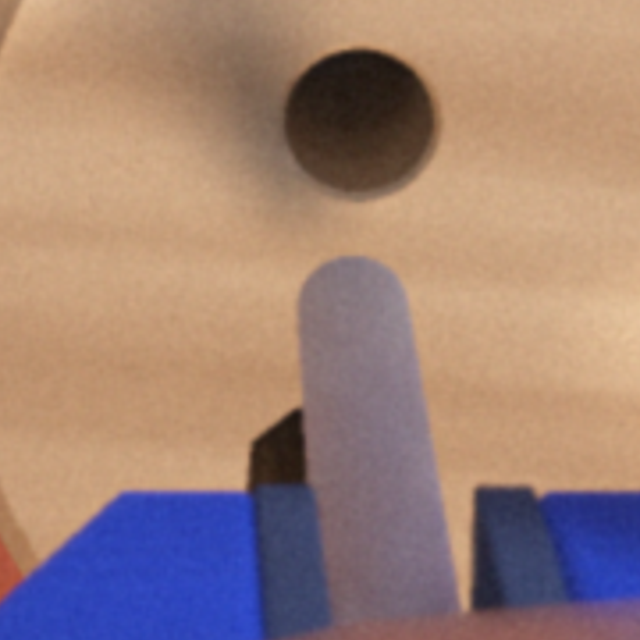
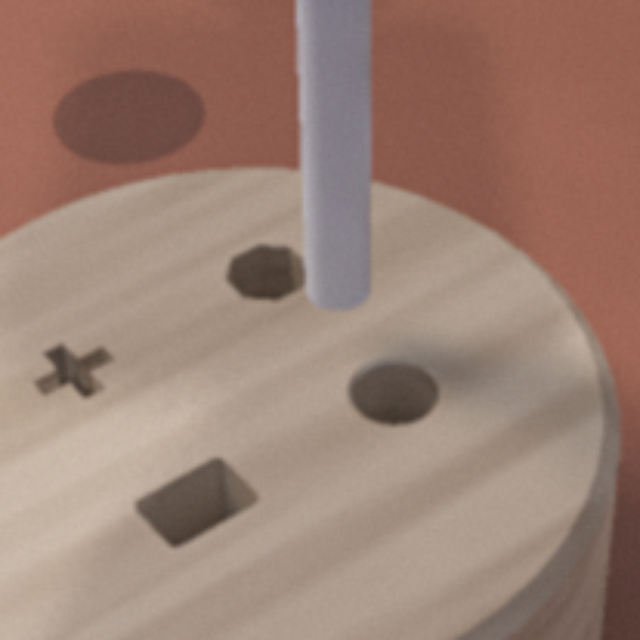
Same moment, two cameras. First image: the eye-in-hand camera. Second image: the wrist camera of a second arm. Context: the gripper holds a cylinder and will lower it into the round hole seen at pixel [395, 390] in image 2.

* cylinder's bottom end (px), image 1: (352, 309)
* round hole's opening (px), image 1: (359, 122)
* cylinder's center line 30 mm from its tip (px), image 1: (380, 540)
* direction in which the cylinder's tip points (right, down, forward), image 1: [0.02, -0.26, 0.96]
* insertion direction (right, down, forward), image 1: [0.00, -0.27, 0.96]
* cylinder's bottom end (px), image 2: (338, 289)
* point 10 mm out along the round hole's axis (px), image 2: (394, 308)
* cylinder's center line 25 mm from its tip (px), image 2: (334, 54)
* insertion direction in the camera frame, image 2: [-0.01, 0.67, 0.74]
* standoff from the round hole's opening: 6.5 mm
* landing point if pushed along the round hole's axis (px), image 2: (340, 342)
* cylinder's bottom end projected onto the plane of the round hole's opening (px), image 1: (345, 268)
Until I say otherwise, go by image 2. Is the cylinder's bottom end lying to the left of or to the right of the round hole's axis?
left
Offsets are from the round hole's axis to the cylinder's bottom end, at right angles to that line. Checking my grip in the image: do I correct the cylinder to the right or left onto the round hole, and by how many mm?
Right, 4.8 mm
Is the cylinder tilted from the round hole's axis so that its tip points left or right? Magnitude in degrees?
left, 1°
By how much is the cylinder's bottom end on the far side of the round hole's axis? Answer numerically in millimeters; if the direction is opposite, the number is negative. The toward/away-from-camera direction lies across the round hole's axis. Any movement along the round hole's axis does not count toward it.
6.3
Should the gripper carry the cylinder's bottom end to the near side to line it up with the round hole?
yes
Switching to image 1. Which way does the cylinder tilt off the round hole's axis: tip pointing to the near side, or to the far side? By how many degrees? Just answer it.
far side, 1°
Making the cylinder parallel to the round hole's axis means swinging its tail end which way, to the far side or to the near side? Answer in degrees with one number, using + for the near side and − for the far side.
-1
